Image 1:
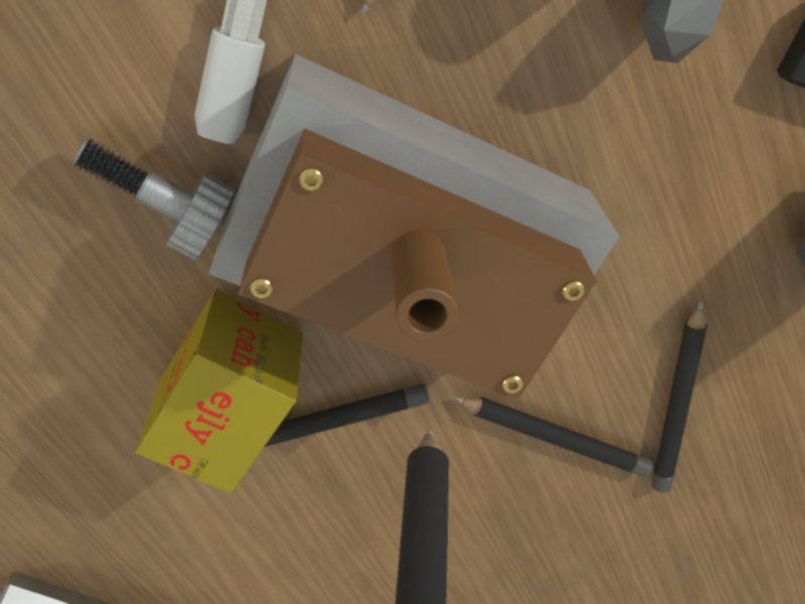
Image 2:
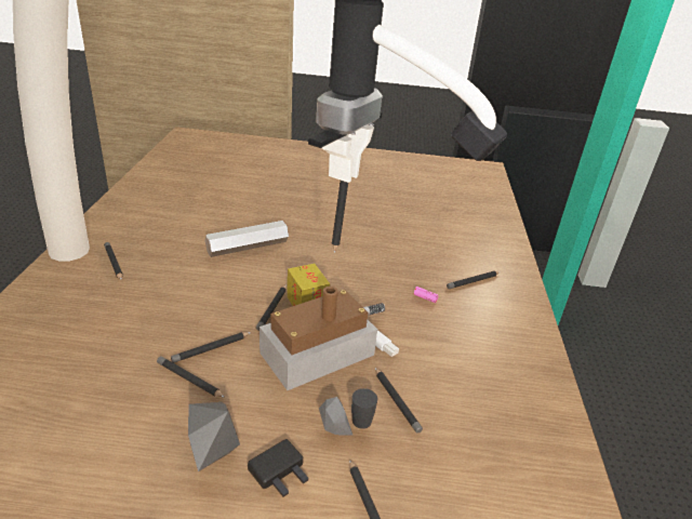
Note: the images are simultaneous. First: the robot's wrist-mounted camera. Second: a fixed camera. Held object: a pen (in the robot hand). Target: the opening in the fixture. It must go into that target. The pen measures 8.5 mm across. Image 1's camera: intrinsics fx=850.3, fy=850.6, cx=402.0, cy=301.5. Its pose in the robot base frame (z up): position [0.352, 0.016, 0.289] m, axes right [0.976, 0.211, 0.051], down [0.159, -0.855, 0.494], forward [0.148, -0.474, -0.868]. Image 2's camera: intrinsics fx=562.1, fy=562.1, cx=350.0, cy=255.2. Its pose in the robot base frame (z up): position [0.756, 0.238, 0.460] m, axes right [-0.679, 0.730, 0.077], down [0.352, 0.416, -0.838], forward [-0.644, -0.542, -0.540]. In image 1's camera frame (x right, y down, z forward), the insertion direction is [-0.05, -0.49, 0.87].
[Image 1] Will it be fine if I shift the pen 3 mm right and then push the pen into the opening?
Not yet. Swing the pen's tail end 6° right, pivoting on its leading end. Then make that move, and push it straight in.
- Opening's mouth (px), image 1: [427, 316]
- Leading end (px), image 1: [429, 431]
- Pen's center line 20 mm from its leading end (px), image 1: [426, 495]
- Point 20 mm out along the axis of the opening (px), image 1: [433, 358]
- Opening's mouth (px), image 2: [330, 290]
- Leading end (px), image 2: [334, 252]
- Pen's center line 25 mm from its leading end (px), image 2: [337, 230]
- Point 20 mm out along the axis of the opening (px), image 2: [331, 275]
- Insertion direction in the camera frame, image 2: [-0.08, 0.84, 0.54]
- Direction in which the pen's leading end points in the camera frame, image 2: [-0.14, 0.88, 0.46]
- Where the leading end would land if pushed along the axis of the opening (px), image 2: [331, 288]
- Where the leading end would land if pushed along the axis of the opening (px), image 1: [415, 318]
